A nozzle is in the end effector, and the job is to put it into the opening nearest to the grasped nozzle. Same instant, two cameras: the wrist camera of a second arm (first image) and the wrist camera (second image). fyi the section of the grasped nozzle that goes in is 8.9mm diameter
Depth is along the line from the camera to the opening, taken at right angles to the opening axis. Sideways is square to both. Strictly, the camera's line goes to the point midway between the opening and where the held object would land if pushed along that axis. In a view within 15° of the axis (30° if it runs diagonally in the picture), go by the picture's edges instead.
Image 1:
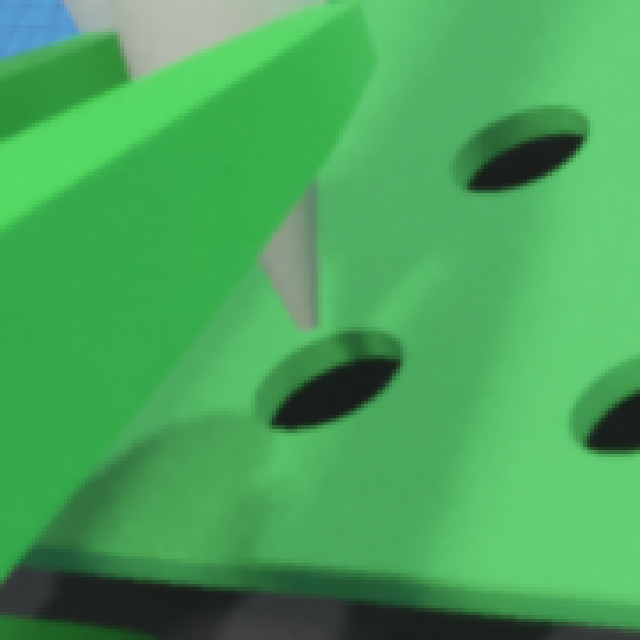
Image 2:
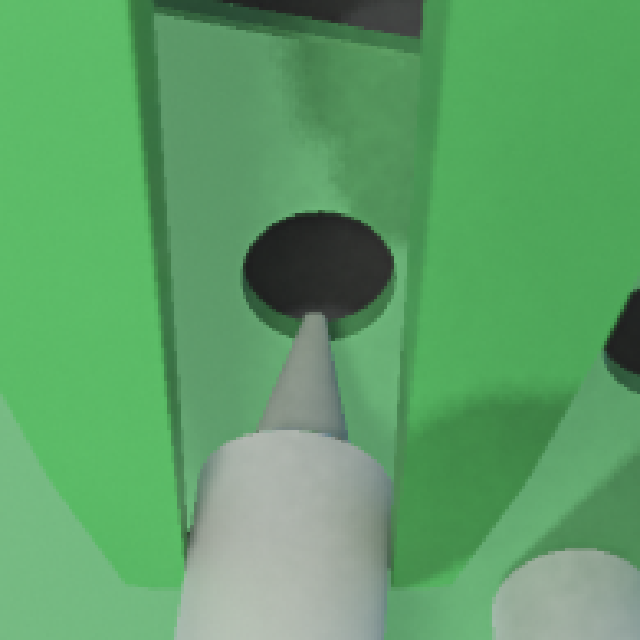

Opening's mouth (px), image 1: (328, 379)
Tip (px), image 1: (309, 326)
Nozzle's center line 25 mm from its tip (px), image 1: (223, 19)
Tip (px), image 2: (315, 320)
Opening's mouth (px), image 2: (318, 278)
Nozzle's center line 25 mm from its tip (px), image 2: (286, 582)
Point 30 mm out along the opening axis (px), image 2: (323, 524)
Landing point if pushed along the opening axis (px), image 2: (314, 285)
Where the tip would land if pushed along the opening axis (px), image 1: (335, 373)
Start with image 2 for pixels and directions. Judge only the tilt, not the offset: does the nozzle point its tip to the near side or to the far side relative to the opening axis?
Near side
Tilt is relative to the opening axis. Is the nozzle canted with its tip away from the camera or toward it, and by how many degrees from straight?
Tip toward the camera, 12.9°
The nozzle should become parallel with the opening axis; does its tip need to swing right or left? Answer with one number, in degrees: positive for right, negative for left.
-5.5
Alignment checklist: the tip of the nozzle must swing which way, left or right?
left
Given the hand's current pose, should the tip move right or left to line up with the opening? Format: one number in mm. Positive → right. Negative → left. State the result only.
0.4
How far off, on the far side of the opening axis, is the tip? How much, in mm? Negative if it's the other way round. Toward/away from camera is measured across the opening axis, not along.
0.7
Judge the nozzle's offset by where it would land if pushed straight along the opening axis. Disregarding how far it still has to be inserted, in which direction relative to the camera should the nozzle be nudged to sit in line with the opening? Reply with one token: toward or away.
toward
